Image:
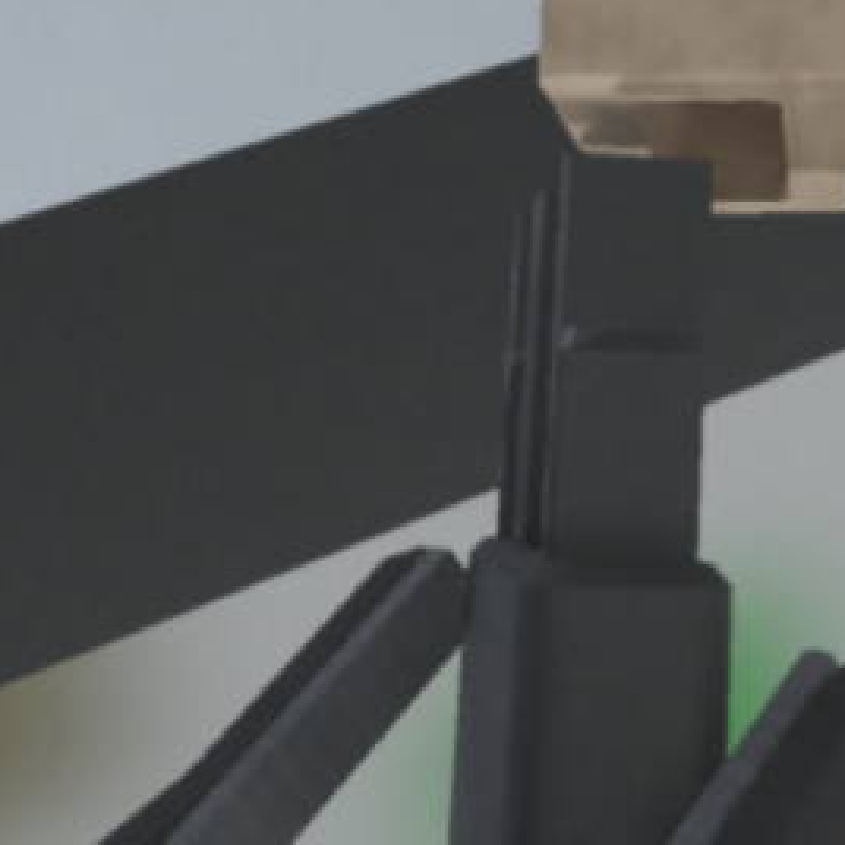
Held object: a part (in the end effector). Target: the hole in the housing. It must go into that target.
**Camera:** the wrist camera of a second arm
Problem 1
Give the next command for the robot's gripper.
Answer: Tilt the part's back end 3° towards the camera, pivoting on its leading end. Turn it 16° counterclockwise, as seen from its back end. Move the part 7.0 mm right and 4.2 mm away from the camera. Then slide it straight in.
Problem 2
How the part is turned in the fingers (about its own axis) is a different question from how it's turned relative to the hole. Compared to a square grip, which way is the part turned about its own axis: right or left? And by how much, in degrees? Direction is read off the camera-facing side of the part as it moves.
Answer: Left, 30°
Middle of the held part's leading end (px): (605, 190)
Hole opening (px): (720, 157)
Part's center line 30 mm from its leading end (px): (575, 739)
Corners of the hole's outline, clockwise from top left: (628, 101), (780, 99), (791, 201), (673, 202)
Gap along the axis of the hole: 2.9 mm
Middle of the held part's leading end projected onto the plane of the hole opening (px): (606, 142)
